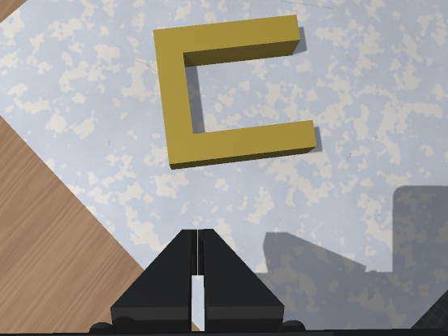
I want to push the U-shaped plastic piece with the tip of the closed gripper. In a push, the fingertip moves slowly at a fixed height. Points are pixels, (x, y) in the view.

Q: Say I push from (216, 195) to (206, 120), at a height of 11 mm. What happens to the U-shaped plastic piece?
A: It slides, and turns clockwise by about 10° (seen from above).
